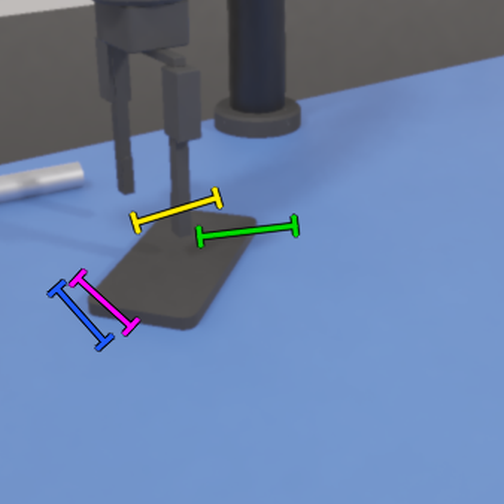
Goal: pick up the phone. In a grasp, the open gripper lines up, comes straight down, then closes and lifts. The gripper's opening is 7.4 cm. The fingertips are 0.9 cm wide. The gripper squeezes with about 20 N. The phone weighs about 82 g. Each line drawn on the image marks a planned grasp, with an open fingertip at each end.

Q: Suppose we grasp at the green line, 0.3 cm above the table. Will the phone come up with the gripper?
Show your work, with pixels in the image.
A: Open fingertips: [199, 236] and [294, 225]
Way in: a finger hits the phone at [198, 229].
Answer: No.
